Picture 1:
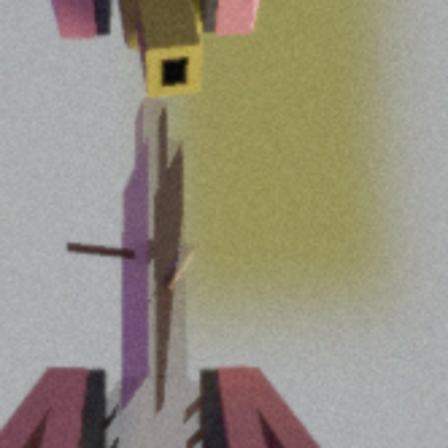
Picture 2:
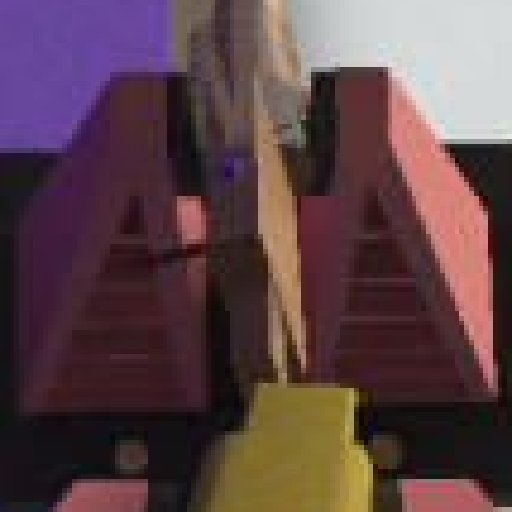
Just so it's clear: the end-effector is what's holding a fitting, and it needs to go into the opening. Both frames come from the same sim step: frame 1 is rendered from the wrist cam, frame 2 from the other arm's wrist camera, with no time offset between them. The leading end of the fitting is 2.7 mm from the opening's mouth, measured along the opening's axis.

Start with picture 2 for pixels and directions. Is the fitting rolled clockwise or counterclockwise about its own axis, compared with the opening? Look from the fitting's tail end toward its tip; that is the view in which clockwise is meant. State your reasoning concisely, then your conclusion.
Across its tip, its midline runs from [238, 386] to [279, 376]
Matched to the opening, that would run from [237, 382] to [280, 381]
So it's rolled about 15° clockwise
So: Clockwise
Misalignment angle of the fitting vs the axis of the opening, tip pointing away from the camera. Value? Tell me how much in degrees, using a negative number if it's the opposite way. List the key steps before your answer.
Tip at [258, 381]
50 mm back along its center line: [249, 58]
If it were straight, that would be at [325, 129]
The difference has a component of 55.3 px closer to the camera
At about 11.18 px/mm, that's 55.3 / 11.18 = 4.9 mm
Its tail end leans asin(4.9 / 50) = 6° that way, so its tip points farther from the camera
So: 6
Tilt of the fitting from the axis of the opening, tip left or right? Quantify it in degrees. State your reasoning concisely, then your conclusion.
Tip at [258, 381]
50 mm back along its center line: [249, 58]
If it were straight, that would be at [325, 129]
The difference has a component of 88.8 px left
At about 11.63 px/mm, that's 88.8 / 11.63 = 7.6 mm
Its tail end leans asin(7.6 / 50) = 9° that way, so its tip points right
So: Right, 9°
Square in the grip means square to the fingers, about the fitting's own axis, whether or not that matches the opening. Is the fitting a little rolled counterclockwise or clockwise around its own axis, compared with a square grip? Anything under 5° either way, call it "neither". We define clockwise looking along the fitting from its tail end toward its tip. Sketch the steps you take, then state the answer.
Across its tip, its midline runs from [238, 386] to [279, 376]
Square in the fingers, that would run from [237, 382] to [280, 381]
So it's rolled about 15° clockwise
So: Clockwise
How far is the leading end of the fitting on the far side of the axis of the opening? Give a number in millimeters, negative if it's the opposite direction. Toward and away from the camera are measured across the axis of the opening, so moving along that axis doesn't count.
-1.7
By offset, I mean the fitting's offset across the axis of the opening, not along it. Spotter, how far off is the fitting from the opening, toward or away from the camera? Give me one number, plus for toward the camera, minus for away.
+1.7 mm
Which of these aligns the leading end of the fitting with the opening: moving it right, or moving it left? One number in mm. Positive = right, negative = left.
3.4
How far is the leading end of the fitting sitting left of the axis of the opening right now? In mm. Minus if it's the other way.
3.4
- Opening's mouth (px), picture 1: [174, 72]
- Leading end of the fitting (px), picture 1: [150, 107]
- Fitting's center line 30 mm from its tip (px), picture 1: [152, 361]
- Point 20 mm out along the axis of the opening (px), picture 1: [203, 216]
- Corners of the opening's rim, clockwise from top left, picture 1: [160, 59], [188, 56], [187, 84], [160, 87]
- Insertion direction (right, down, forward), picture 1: [-0.12, -0.84, 0.54]
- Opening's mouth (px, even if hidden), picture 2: [303, 439]
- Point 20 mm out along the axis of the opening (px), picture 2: [330, 305]
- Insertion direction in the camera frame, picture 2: [-0.11, 0.39, -0.91]
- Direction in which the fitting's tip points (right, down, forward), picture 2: [0.02, 0.51, -0.86]
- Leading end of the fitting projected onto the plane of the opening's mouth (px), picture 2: [253, 401]
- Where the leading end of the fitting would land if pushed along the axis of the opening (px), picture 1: [147, 90]
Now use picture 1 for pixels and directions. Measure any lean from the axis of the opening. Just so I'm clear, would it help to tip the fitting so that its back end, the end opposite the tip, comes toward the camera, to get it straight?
Yes
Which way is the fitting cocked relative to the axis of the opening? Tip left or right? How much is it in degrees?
Right, 8°
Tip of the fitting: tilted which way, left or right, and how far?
8° to the right
